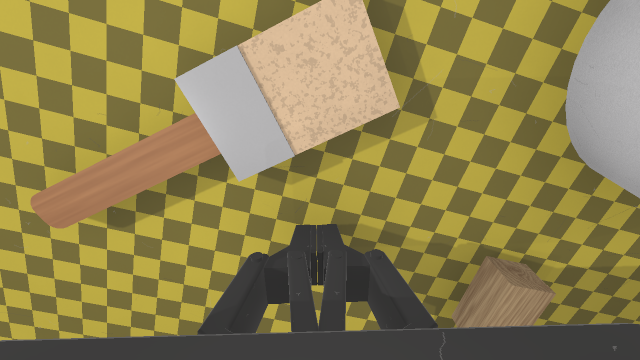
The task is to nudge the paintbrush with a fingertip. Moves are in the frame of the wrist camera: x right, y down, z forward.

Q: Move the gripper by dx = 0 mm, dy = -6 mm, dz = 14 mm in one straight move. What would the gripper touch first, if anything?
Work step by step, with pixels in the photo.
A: Path of the gripper's tip: (316, 240) to (316, 222)
Height above the table: 8 mm to -7 mm
After 9 mm, a finger hits the table at (320, 215).
Answer: The table
